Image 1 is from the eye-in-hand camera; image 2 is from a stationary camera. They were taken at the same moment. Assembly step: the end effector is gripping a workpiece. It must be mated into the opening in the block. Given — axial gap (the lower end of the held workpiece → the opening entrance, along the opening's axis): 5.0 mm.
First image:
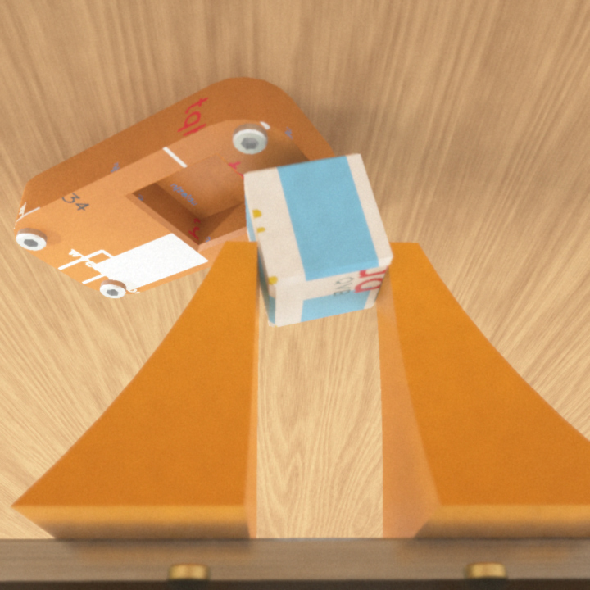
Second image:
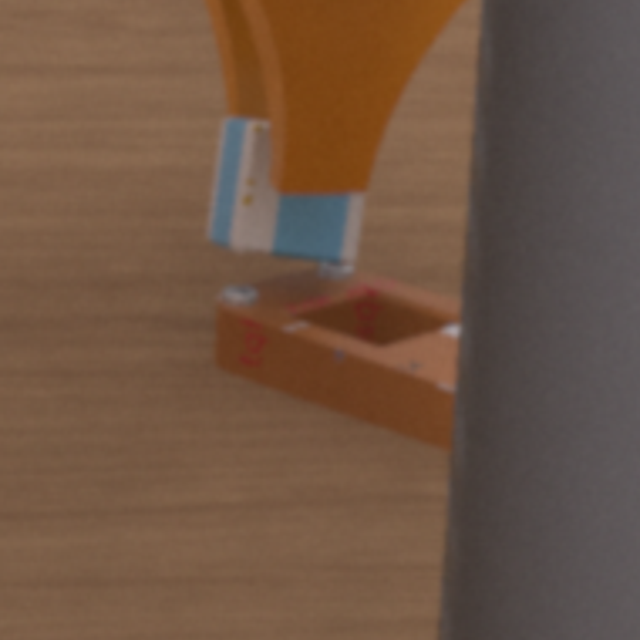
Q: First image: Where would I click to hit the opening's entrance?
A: [206, 207]
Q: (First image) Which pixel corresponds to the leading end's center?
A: [298, 191]
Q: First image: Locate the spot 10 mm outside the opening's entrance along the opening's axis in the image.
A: [203, 249]
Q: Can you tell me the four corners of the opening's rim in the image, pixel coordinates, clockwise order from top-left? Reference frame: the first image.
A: [130, 196], [216, 157], [278, 217], [198, 248]
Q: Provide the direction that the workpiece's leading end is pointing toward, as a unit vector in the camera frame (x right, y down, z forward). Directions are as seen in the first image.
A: [-0.23, -0.90, 0.37]
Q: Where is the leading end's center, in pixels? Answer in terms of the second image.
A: [279, 254]
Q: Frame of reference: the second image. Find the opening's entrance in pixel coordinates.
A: [373, 316]
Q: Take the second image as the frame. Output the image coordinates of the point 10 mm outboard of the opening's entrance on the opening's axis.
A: [378, 256]
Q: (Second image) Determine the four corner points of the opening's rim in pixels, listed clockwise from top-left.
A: [283, 312], [367, 288], [464, 320], [380, 345]
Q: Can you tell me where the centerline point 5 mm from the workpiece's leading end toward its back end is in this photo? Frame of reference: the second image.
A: [283, 224]
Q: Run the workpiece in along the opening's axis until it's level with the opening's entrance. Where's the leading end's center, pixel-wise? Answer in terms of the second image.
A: [277, 283]
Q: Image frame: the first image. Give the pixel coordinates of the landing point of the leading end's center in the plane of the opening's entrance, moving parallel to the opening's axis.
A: [298, 169]
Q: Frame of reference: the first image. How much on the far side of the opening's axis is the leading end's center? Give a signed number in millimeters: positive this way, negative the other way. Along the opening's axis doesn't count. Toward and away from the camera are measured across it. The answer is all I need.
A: -12.2
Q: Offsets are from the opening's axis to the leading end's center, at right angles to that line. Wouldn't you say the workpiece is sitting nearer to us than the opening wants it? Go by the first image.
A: Yes
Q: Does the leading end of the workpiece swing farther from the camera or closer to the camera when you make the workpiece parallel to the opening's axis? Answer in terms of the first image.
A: farther
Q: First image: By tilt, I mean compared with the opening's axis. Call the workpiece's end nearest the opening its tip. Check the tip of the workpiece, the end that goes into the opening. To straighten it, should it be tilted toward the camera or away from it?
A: Away from it
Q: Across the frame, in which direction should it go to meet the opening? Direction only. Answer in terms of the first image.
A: left
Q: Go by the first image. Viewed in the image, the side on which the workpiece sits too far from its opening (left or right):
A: Right
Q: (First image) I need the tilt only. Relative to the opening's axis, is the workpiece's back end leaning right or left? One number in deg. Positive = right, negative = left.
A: +13
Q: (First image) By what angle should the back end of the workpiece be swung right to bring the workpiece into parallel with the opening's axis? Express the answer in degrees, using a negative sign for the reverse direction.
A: -13
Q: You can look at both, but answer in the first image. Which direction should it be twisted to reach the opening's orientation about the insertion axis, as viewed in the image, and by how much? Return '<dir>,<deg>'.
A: counterclockwise,33
